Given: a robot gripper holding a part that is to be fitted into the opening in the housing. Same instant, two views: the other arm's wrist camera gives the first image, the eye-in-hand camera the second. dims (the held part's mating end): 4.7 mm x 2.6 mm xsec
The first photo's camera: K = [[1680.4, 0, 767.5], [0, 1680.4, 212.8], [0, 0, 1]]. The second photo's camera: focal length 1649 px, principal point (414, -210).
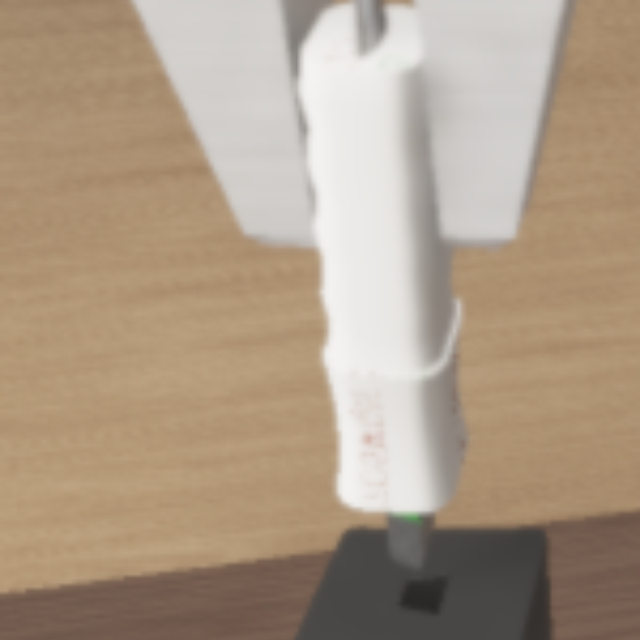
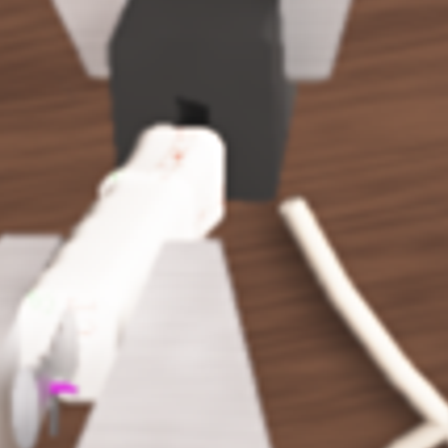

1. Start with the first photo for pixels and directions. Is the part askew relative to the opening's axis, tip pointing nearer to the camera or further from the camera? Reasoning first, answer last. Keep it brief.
If it were straight, the part would be seen about 58° from end-on
It's seen about 45° from end-on
Its tail end leans 58 - 45 = 13° nearer to the camera, so its tip points further from the camera
Answer: further
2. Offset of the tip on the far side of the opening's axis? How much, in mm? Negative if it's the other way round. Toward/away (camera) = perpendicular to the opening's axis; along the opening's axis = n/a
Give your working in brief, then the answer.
The first photo: tip at (412, 558), opening at (423, 593)
The second photo: tip at (201, 145), opening at (193, 121)
Let g be the gap along the axis, d the offset away from the first photo's camera, and s the offset to the right in the first photo
s ≈ -0.6 mm
In the first photo it looks 2.7 mm out along the axis: 0.84 g + 0.55 d = 2.7
In the second photo it looks 1.5 mm across the axis (right is positive): 0.53 d - 0.85 s = 1.5
Solving: g = 2.0 mm, d = 1.9 mm
Answer: 1.9
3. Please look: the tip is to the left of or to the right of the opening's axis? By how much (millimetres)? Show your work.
Tip at (412, 558), opening at (423, 593)
Gap along the axis ≈ 1.9 mm
Pushed straight in, it lands at (414, 580)
Its miss has a component of 8.0 px to the left
Scale that way ≈ 13.39 px/mm
Offset = 8.0 / 13.39 = 0.6 mm
Answer: left, 0.6 mm
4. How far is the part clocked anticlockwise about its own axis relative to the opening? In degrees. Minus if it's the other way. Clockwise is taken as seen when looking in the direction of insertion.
-1
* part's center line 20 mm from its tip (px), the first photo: (396, 354)
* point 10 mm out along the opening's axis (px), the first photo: (414, 478)
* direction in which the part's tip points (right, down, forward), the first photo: [-0.06, 0.83, 0.56]
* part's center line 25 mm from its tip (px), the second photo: (138, 240)
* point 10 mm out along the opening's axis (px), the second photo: (177, 174)
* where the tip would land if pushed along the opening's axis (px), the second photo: (204, 135)
